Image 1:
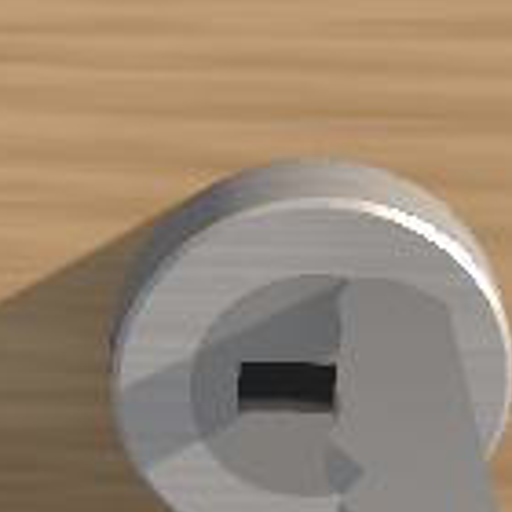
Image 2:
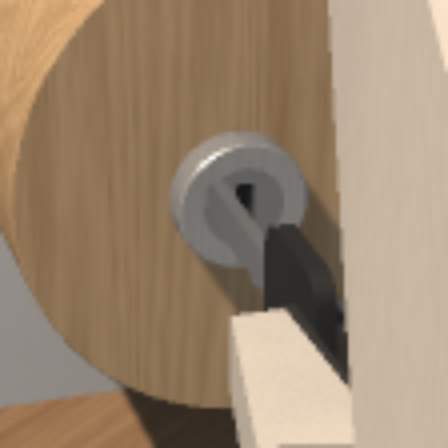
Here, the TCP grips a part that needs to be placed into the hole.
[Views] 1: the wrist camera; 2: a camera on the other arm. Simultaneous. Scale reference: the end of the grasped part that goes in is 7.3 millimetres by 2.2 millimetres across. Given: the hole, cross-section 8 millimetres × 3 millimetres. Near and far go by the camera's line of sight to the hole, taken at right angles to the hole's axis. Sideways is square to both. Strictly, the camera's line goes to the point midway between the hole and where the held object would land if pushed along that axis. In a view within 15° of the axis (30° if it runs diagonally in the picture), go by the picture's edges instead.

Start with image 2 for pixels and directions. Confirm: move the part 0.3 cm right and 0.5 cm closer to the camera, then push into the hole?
Not yet. That move goes the wrong way. Move the part 0.3 cm right and 0.5 cm farther from the camera. Then slide it straight in.
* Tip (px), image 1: (370, 297)
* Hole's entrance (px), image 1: (313, 387)
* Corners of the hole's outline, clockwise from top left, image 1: (239, 361), (390, 363), (386, 413), (236, 411)
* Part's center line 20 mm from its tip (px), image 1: (404, 474)
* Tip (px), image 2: (212, 196)
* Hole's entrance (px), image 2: (244, 207)
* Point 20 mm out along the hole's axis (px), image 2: (286, 261)
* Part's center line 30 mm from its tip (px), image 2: (272, 279)
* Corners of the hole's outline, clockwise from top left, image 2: (235, 185), (253, 182), (253, 228), (235, 231)
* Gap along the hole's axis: 0.0 cm
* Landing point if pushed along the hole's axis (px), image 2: (211, 195)
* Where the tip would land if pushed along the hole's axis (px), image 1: (370, 295)
